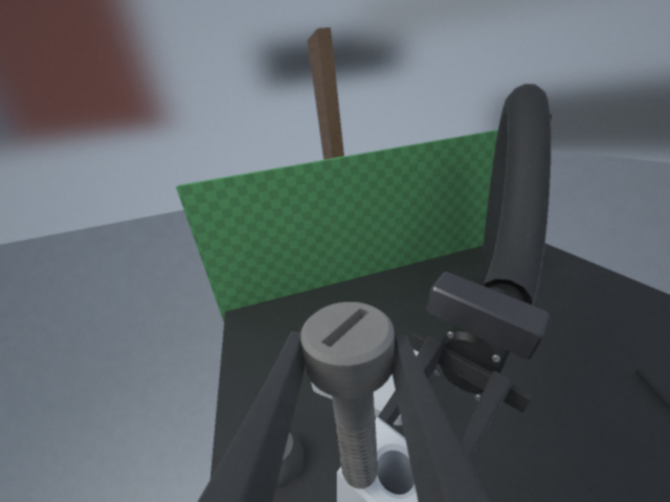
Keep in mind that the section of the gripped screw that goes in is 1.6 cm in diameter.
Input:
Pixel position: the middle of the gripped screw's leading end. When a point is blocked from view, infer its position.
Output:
(359, 469)
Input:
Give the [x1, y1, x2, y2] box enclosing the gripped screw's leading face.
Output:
[343, 452, 376, 488]
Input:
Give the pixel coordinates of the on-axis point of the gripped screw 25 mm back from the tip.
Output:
(356, 432)
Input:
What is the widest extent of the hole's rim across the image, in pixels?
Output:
46
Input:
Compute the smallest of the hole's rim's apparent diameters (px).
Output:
38
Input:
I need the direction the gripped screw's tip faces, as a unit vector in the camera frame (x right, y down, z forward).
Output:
[0.09, 0.90, 0.42]
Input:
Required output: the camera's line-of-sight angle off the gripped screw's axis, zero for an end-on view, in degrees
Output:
29.1
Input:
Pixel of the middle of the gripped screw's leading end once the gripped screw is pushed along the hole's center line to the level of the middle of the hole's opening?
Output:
(359, 472)
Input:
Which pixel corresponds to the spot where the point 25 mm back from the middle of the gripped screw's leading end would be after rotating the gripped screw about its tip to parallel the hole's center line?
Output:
(362, 441)
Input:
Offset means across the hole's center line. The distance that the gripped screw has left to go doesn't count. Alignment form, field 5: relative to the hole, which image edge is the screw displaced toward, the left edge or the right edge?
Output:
Left edge
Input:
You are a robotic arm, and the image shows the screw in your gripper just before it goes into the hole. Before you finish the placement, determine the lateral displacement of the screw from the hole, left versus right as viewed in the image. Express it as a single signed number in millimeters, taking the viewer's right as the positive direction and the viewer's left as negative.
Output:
-15.3 mm
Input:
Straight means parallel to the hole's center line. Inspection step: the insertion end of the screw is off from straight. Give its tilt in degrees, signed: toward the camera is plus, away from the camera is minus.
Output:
6.0°
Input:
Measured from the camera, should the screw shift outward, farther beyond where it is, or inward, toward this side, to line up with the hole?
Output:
Outward
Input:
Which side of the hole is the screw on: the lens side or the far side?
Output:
the lens side
